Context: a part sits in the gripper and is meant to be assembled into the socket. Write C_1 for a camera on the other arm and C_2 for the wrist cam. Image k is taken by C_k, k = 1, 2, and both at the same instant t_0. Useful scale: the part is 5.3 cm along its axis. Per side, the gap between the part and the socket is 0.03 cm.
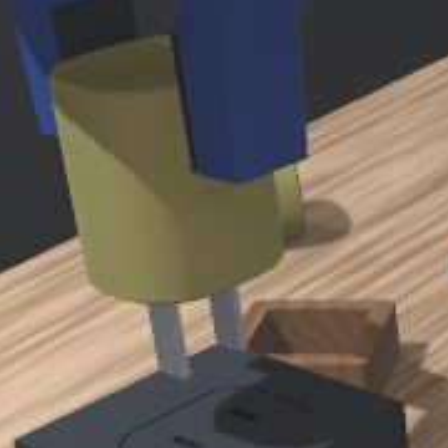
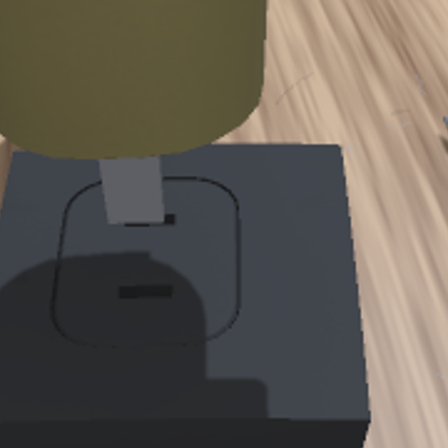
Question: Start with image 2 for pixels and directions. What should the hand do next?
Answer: It's lined up and straight, so guide it straight in.
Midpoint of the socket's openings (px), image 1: (215, 428)
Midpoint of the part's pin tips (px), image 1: (204, 361)
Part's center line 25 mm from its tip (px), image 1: (181, 225)
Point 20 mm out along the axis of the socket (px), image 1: (198, 325)
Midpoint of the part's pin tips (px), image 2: (139, 182)
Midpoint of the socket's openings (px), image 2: (147, 254)
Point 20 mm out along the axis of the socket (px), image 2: (135, 141)
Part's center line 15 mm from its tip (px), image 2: (129, 86)
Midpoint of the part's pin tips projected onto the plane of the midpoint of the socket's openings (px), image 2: (147, 254)
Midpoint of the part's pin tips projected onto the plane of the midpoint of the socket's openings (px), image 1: (215, 428)
